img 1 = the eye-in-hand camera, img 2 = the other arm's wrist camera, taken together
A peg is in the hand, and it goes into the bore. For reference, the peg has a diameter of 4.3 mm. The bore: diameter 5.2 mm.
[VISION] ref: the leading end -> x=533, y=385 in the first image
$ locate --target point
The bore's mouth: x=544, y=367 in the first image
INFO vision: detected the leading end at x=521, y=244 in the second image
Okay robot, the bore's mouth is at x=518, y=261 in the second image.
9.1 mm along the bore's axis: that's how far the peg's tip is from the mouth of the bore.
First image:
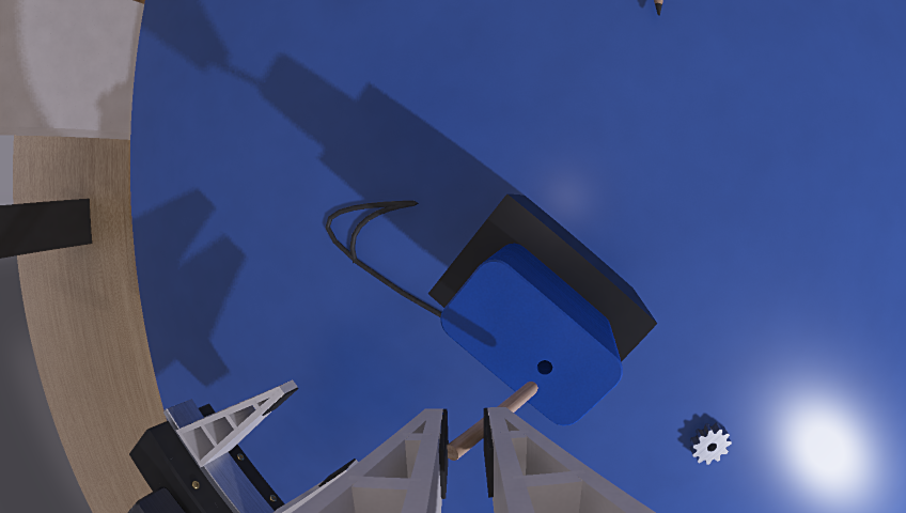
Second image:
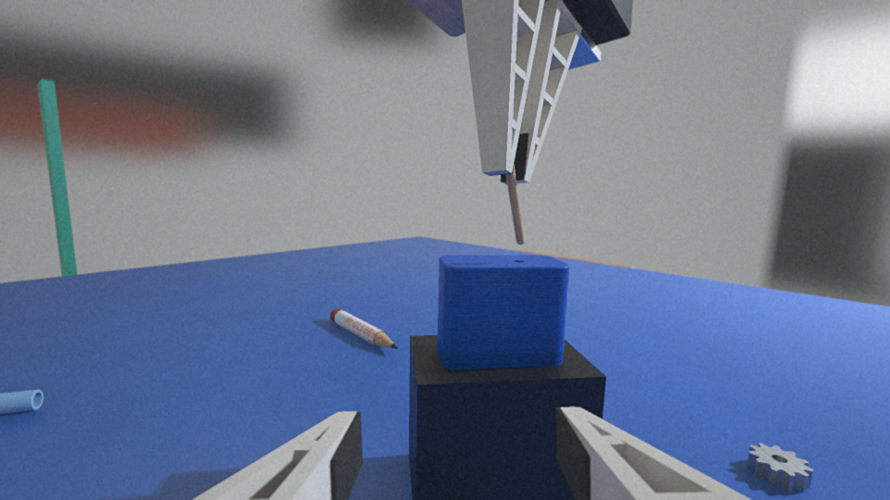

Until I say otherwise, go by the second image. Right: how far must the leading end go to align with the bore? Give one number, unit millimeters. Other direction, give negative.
-1

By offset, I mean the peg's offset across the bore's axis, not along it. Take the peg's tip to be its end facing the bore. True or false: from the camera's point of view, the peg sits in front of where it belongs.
True

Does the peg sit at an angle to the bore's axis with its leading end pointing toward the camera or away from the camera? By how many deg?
away, 18.3°

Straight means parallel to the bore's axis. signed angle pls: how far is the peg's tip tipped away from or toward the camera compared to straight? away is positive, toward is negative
+18.3°

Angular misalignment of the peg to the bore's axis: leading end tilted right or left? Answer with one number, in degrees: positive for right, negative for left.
10.6

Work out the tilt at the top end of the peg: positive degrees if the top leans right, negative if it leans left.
-10.6°
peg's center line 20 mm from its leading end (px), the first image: x=501, y=413
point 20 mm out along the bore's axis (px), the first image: x=540, y=394
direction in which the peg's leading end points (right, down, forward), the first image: [0.60, -0.13, 0.79]
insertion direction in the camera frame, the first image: [0.27, -0.14, 0.95]
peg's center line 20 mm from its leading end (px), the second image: x=515, y=205
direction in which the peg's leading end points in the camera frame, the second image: [0.21, 0.88, 0.42]
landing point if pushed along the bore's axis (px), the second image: x=520, y=262
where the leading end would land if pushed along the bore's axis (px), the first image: x=536, y=374
